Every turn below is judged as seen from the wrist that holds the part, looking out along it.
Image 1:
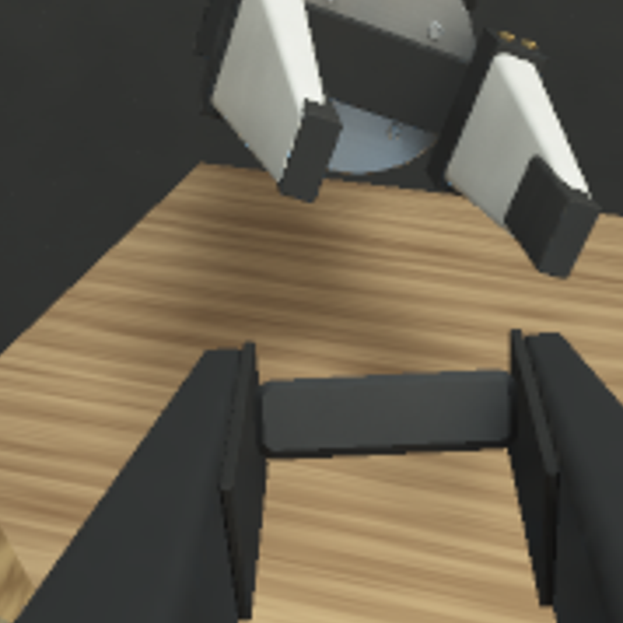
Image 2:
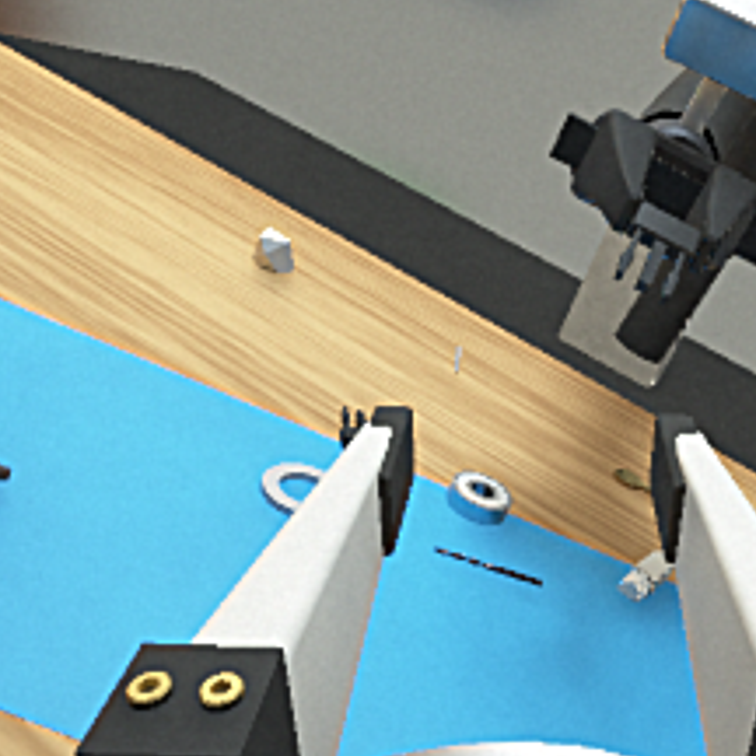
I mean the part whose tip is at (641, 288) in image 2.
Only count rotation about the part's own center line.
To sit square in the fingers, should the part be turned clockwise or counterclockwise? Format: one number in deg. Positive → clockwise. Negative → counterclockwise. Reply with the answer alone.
0.0
